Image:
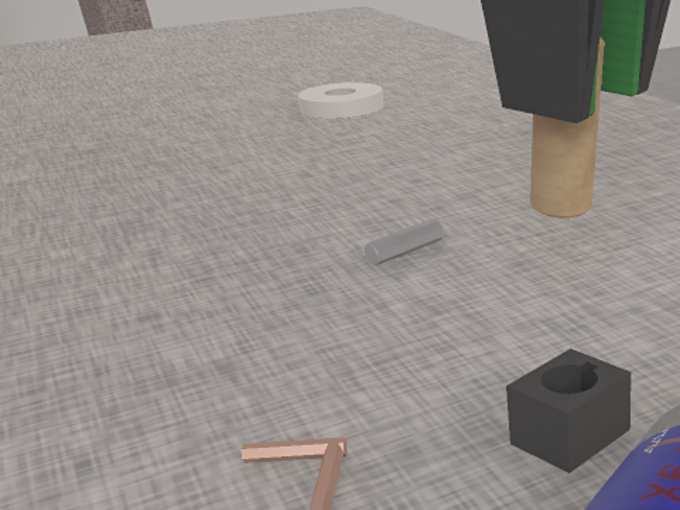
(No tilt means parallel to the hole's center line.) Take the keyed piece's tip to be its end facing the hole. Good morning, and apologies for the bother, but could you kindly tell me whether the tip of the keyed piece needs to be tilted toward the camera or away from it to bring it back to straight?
Toward

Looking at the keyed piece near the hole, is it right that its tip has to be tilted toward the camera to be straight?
Yes

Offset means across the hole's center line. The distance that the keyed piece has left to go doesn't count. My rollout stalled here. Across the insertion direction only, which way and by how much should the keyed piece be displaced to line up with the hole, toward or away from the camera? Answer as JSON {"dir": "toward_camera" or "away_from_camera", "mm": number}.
{"dir": "toward_camera", "mm": 3.0}

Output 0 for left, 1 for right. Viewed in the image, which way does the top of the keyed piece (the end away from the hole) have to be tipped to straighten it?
0

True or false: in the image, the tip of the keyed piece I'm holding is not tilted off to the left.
False

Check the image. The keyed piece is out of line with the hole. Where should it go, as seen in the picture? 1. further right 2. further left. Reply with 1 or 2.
1

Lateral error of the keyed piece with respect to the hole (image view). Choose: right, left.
Left

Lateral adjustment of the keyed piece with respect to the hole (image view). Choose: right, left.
Right

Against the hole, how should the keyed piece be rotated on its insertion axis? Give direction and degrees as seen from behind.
Clockwise 9.8°
